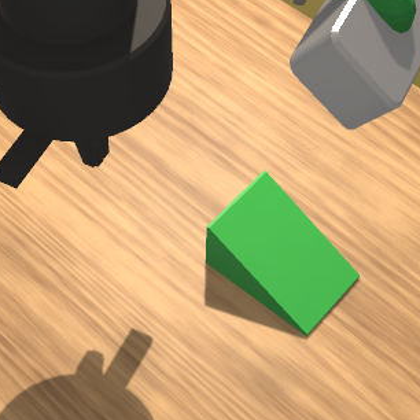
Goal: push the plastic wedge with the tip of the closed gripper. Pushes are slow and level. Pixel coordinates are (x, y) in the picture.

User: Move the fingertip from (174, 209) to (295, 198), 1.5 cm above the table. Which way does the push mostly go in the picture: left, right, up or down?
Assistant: right

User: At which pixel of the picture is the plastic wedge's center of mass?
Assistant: (269, 248)

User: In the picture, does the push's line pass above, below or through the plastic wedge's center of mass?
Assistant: Above it

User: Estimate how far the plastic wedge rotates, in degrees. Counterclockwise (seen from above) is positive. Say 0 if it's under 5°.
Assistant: -30
